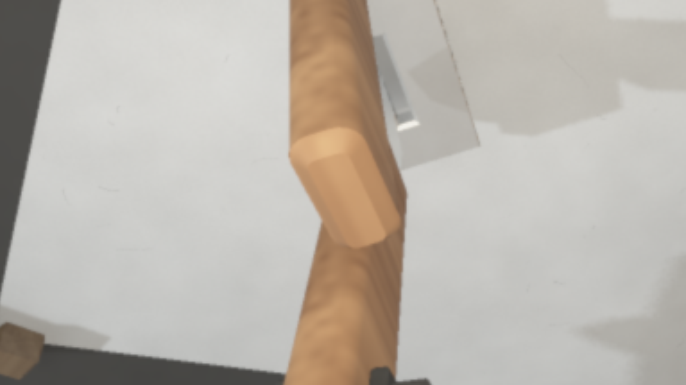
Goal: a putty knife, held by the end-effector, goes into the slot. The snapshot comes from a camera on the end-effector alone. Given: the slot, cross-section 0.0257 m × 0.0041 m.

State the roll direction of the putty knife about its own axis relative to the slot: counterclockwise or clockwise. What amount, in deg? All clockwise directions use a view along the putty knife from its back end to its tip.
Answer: 0°
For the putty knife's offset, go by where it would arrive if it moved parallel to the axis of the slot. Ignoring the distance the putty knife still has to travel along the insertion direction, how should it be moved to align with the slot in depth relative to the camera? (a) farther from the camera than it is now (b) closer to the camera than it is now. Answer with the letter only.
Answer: a
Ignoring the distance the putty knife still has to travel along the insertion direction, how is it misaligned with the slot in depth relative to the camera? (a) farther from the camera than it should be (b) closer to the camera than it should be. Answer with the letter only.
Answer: b
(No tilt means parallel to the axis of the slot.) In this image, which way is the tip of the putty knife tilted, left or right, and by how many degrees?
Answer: Right, 7 degrees
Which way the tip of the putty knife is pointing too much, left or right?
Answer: It points too much to the right.
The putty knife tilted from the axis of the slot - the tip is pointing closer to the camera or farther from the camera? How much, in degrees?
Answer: farther, 11°
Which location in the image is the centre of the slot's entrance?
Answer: [391, 84]
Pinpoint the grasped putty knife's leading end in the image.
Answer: [384, 93]
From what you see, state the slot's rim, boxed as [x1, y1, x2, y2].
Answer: [365, 37, 415, 127]
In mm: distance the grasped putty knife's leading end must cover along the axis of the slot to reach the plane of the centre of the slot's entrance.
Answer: 5 mm
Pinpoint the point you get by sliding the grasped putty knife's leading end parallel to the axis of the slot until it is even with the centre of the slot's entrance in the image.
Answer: [383, 82]
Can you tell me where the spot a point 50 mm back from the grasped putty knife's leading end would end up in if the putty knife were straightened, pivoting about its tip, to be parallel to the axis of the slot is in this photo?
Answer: [410, 252]
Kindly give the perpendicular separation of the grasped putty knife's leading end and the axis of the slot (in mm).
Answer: 2 mm
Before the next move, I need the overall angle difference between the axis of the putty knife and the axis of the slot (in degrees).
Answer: 13°
